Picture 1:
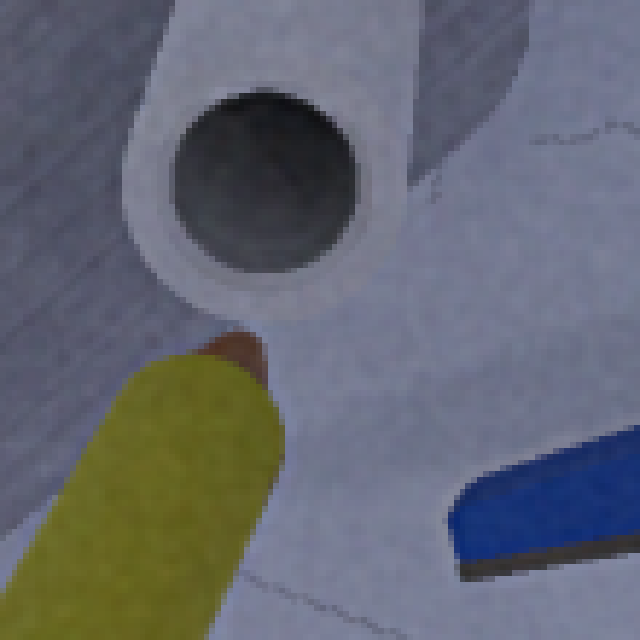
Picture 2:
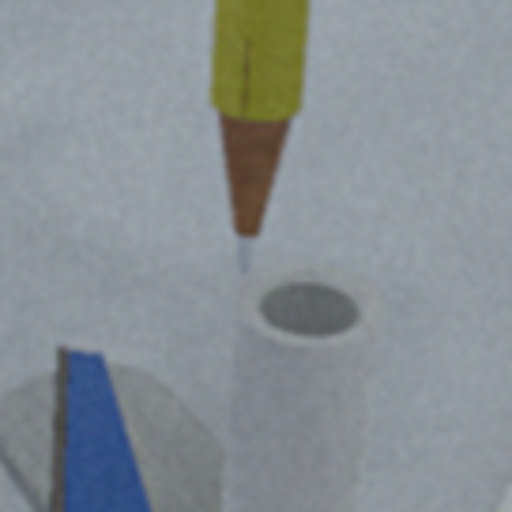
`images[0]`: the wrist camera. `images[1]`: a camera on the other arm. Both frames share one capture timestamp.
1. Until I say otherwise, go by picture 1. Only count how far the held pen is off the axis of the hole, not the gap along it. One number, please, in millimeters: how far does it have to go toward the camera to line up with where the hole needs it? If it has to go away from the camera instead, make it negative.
+7.6 mm
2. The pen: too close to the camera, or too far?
Too far
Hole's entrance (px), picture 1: (263, 187)
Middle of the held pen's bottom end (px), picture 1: (254, 326)
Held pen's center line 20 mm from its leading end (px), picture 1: (195, 441)
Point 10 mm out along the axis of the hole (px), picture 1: (252, 238)
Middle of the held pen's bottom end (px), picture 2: (243, 272)
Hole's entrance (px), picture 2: (310, 302)
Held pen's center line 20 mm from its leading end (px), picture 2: (256, 100)
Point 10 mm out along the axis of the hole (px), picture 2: (317, 224)
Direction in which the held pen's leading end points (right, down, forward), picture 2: [-0.01, 0.88, 0.48]
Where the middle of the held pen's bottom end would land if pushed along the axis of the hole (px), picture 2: (242, 291)
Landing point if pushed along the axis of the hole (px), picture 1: (256, 314)
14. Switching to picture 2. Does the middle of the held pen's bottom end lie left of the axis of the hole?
Yes
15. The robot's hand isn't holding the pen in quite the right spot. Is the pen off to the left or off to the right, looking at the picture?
It's off to the left.
